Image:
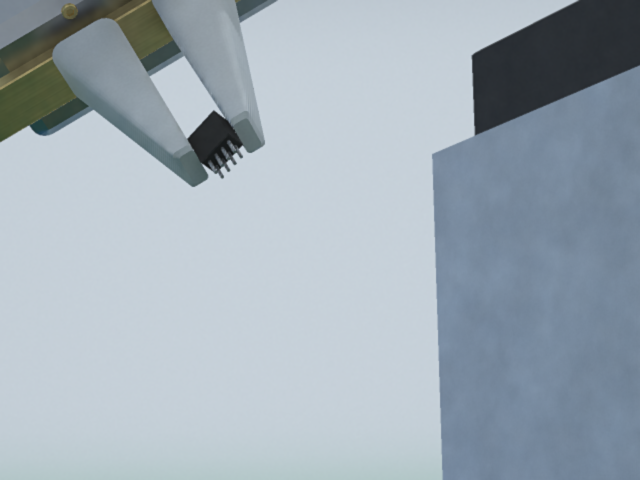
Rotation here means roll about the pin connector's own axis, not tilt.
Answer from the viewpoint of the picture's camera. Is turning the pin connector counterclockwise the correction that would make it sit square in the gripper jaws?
no

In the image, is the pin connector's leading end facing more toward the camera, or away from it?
toward
